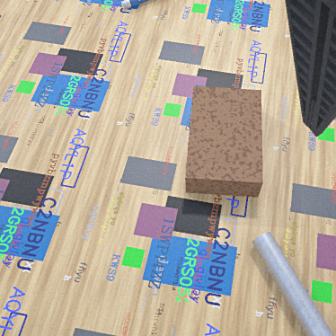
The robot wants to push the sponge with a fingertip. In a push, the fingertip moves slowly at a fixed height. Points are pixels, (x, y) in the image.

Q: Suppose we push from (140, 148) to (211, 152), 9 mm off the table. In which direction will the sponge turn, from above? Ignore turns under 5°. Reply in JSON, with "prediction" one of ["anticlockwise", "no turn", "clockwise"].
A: {"prediction": "anticlockwise"}
